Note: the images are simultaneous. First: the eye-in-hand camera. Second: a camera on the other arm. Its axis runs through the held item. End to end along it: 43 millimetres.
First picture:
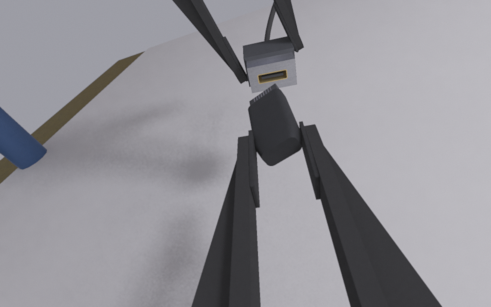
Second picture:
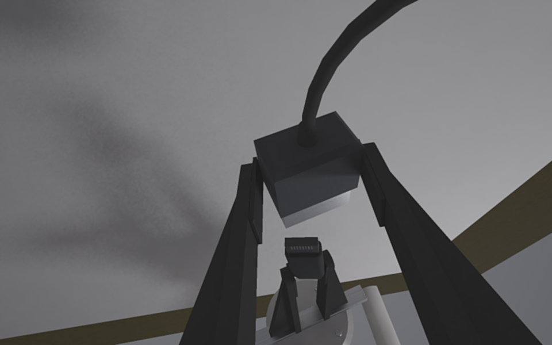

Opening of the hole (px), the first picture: x=272, y=76
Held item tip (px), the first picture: x=264, y=95
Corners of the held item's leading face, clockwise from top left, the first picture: x=248, y=101, x=275, y=82, x=280, y=89, x=253, y=107
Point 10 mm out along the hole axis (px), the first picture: x=274, y=84
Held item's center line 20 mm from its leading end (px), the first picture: x=270, y=117
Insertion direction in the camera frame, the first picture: [-0.02, -0.65, 0.76]
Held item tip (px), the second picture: x=301, y=241
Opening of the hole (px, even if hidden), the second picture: x=309, y=199
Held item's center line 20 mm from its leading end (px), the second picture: x=305, y=257
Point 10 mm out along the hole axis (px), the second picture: x=309, y=212
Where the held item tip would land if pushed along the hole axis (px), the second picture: x=298, y=213
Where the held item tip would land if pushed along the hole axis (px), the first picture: x=260, y=72

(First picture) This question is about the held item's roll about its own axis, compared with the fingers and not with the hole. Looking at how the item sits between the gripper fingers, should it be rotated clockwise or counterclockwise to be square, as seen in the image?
Clockwise

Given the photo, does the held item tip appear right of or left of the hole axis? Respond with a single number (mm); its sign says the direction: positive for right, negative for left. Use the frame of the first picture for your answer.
-5.9

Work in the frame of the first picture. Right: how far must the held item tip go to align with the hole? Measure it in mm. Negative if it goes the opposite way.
+5.9

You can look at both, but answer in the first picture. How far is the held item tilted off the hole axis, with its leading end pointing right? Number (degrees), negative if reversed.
-4

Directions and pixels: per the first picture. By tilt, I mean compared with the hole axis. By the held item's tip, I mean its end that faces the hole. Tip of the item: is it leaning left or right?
Left.

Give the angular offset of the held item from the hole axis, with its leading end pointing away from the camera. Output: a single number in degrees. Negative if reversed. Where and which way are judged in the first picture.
+1

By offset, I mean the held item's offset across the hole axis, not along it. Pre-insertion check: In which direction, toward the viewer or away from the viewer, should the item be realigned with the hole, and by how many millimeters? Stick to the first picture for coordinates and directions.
Away from the viewer, 3.8 mm

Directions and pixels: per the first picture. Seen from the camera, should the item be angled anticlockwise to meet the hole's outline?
No

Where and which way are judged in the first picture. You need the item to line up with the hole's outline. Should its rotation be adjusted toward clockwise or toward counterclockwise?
It should be adjusted toward clockwise.
